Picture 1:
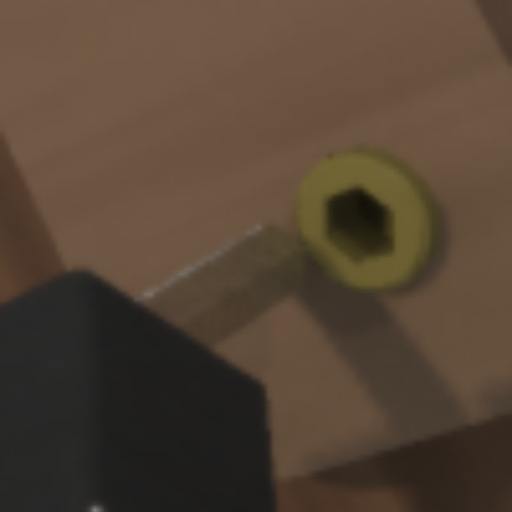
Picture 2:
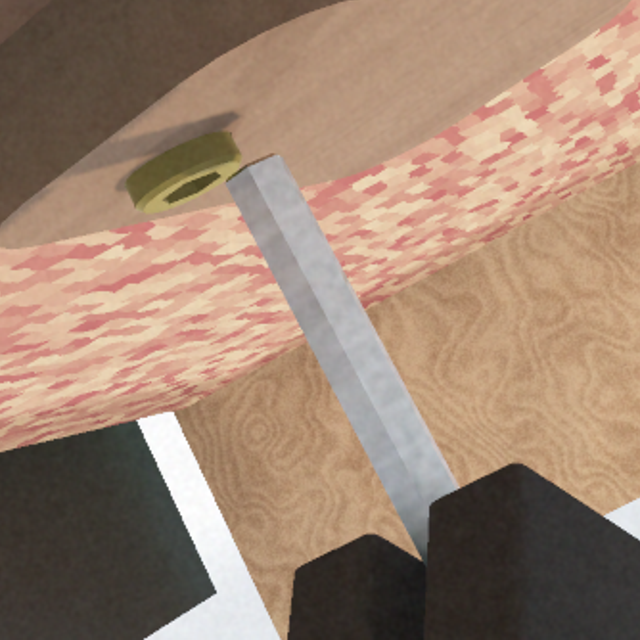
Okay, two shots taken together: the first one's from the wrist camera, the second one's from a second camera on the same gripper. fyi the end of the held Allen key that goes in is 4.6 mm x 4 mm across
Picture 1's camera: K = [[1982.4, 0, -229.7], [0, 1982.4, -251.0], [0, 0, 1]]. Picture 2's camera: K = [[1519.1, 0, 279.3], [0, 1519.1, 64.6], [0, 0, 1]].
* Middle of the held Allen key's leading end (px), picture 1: (275, 259)
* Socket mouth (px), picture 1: (358, 225)
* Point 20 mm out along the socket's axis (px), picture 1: (214, 333)
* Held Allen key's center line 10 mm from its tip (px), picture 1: (201, 306)
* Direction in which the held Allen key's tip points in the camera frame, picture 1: [0.61, -0.06, 0.79]
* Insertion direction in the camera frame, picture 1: [0.60, -0.08, 0.80]
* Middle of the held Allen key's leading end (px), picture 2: (252, 167)
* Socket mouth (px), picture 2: (192, 187)
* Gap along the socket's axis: 1.2 mm
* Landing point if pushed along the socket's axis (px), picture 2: (244, 150)
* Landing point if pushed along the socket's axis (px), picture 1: (283, 253)
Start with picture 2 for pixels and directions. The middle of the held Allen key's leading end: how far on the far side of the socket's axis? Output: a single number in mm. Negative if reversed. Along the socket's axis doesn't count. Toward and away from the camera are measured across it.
-3.1
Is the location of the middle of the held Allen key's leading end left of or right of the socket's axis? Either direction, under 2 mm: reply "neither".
Right
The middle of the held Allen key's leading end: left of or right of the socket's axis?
Right
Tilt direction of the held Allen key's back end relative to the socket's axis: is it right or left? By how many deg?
Right, 0.9°
